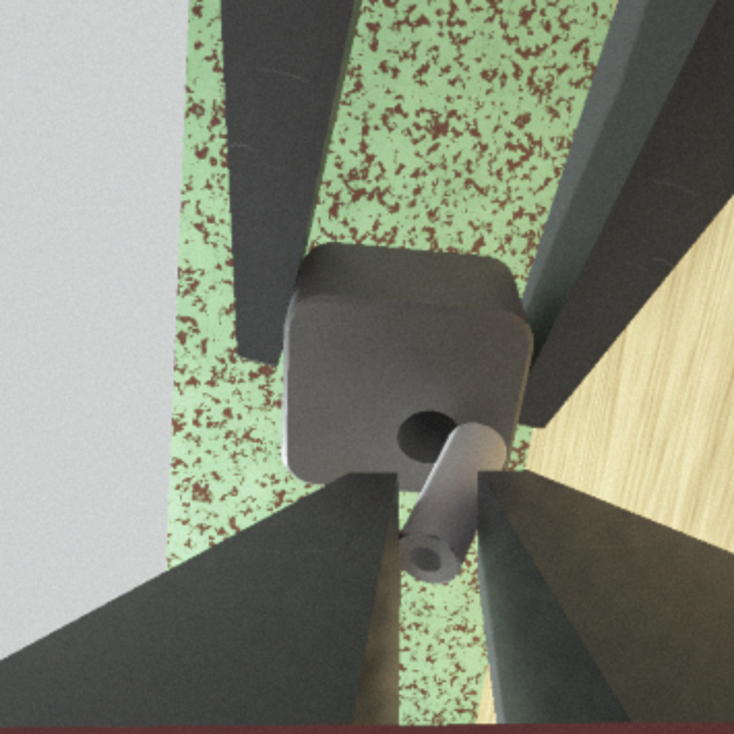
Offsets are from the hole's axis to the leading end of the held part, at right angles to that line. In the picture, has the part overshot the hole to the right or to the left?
It has overshot to the right.

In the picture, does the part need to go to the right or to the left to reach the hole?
It needs to go to the left.

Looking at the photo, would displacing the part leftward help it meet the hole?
Yes

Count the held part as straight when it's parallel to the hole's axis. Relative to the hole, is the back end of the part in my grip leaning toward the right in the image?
No

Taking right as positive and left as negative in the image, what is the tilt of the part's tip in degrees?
20°
